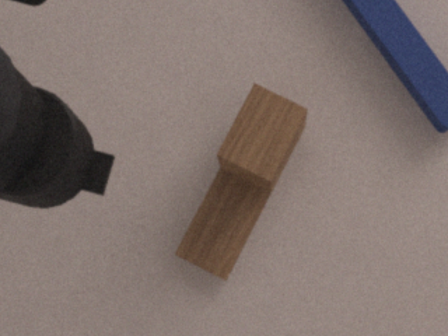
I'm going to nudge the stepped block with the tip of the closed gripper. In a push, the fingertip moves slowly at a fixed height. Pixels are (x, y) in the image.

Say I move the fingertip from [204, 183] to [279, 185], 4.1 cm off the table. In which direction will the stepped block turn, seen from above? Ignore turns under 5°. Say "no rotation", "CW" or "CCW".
CCW
